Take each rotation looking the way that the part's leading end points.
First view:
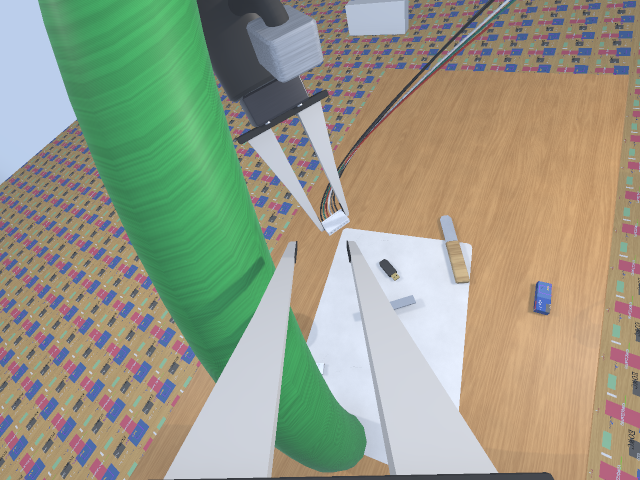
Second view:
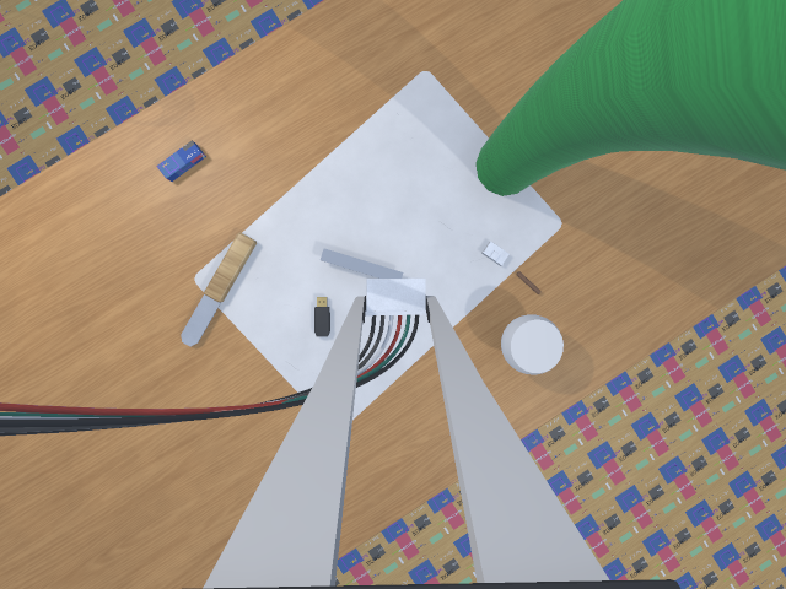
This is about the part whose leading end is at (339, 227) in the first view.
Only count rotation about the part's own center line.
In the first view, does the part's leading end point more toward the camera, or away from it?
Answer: Toward

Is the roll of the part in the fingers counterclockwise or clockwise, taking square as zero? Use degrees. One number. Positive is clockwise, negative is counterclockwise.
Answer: 6
